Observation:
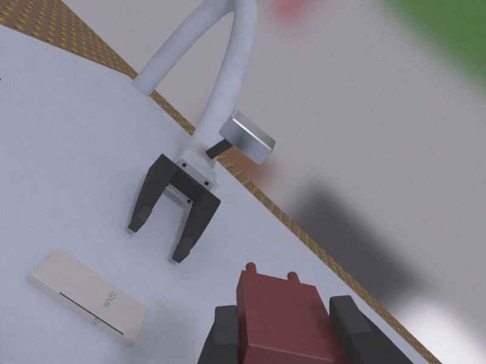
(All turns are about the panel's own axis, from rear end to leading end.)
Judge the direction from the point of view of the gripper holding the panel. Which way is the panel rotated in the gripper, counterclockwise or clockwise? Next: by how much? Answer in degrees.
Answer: Clockwise, 19.2 deg
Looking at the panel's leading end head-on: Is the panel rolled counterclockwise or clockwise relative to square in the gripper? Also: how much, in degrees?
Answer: Counterclockwise, 19.2 deg
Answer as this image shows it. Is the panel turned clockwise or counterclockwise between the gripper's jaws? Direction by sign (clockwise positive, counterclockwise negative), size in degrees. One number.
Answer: +19.2
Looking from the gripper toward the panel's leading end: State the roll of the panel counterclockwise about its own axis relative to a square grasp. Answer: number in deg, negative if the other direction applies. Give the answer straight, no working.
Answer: -19.2
